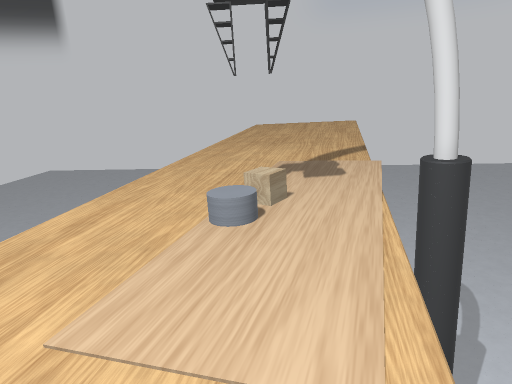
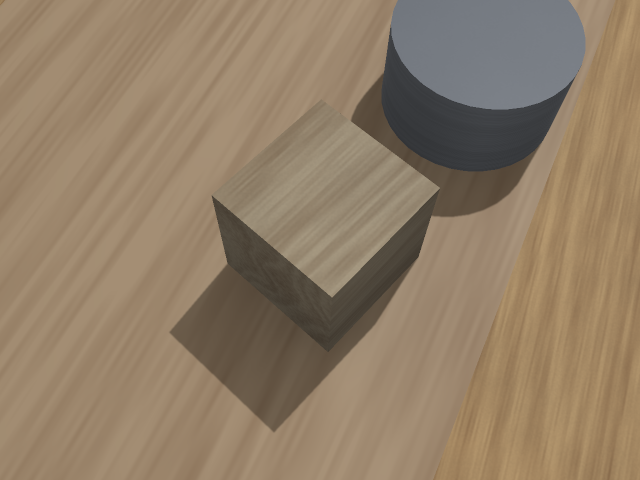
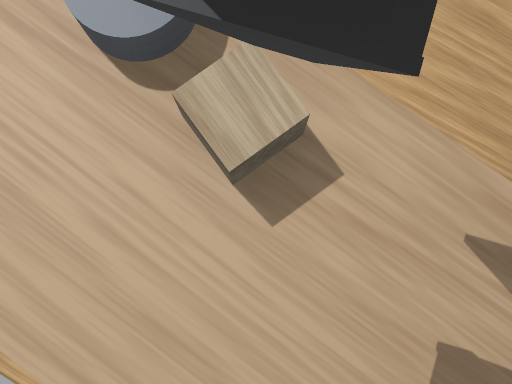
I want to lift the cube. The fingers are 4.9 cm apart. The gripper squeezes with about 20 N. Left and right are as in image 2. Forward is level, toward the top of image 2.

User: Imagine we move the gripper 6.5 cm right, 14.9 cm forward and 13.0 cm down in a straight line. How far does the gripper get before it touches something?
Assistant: All the way
